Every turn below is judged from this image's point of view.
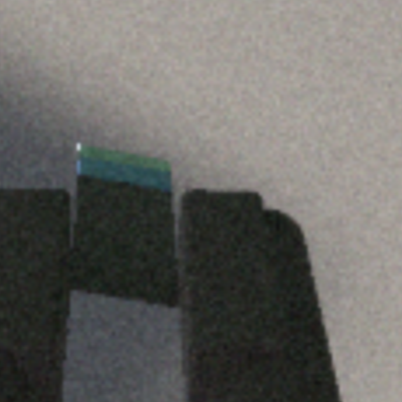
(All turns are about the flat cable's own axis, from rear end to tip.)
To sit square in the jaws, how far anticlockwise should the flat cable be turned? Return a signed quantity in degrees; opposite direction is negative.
10.6
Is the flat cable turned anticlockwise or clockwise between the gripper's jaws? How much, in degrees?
10.6° clockwise
